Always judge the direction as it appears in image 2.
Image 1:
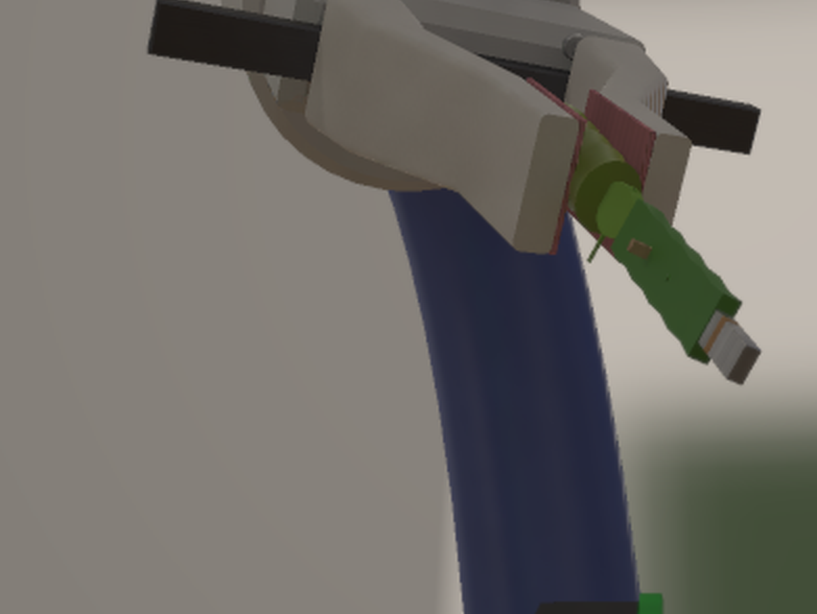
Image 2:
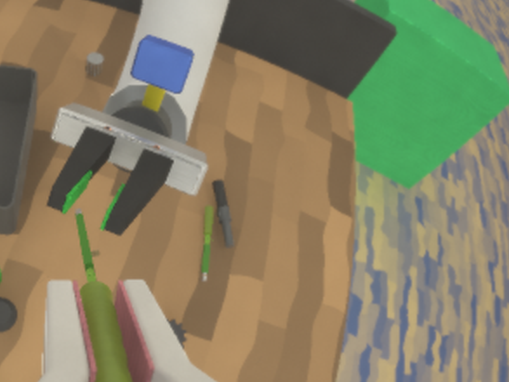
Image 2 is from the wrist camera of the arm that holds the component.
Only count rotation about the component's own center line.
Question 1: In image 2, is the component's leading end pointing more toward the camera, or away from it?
Away

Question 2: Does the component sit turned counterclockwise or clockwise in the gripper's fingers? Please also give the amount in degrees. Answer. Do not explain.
16° counterclockwise

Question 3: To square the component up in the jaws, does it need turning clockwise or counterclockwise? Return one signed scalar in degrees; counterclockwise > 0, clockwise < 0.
-16
